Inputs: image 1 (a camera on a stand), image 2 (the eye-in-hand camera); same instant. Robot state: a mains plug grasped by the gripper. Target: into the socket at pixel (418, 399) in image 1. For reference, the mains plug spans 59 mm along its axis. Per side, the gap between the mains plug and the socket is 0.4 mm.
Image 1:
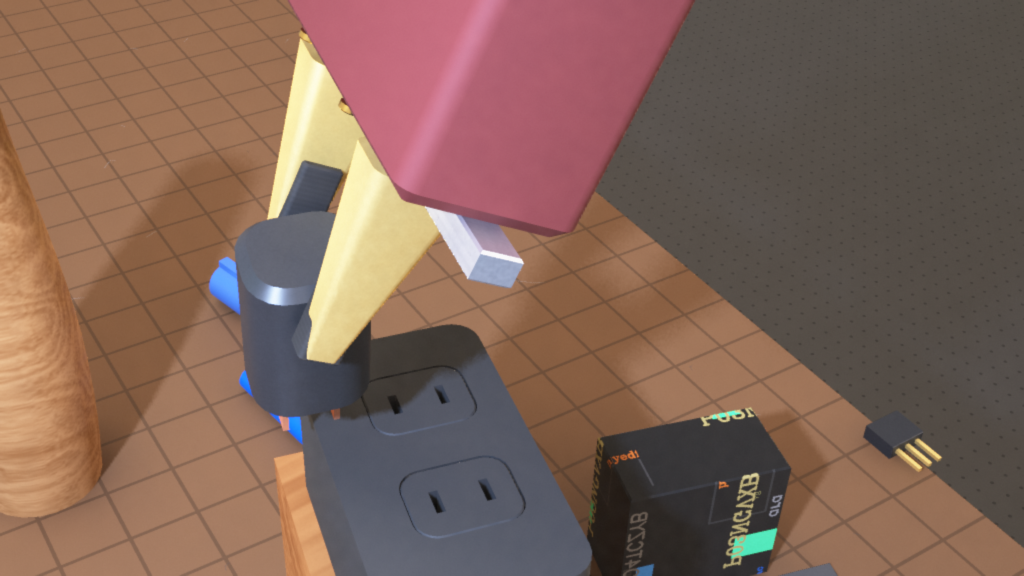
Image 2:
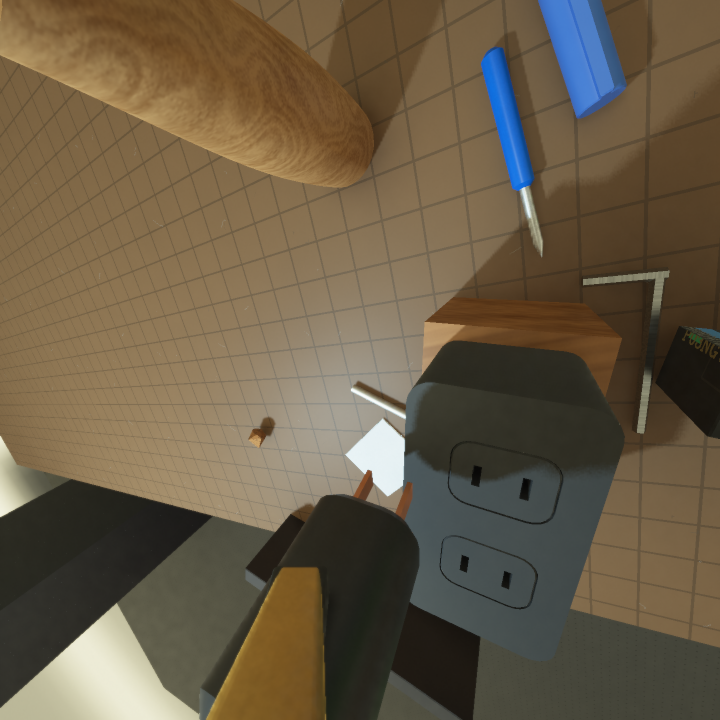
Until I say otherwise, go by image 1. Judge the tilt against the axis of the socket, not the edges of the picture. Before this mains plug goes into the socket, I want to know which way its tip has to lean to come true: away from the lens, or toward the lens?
Toward the lens

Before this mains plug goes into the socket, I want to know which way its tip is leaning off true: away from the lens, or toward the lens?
Away from the lens

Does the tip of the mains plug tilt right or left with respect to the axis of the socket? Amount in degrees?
Left, 2 deg

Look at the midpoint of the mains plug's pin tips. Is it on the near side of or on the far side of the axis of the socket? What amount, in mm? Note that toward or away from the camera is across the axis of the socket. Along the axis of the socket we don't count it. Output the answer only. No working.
Near side, 11.7 mm

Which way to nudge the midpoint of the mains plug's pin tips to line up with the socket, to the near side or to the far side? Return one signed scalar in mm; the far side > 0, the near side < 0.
11.7

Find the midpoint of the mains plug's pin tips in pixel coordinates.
(308,415)

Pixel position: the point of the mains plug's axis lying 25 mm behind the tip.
(306,350)

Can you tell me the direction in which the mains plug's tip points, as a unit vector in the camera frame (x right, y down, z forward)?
[-0.09, 0.68, 0.72]

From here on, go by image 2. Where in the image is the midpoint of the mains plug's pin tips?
(390,482)

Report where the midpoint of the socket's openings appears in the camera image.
(500,482)

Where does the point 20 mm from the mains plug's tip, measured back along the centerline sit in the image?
(363,543)

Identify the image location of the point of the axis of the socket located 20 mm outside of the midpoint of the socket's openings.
(496,541)

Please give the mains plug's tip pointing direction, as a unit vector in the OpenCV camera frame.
[0.42, -0.47, 0.77]

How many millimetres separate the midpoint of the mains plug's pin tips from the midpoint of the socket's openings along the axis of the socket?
7.3 mm

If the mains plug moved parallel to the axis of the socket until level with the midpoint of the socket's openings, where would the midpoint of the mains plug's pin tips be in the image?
(398,467)

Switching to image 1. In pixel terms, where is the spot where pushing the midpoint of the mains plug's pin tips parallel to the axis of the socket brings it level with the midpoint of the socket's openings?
(310,437)

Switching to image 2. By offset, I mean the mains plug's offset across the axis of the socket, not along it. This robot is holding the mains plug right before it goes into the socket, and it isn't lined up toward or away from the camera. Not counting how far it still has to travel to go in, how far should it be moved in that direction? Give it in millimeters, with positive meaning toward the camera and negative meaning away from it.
+9.5 mm
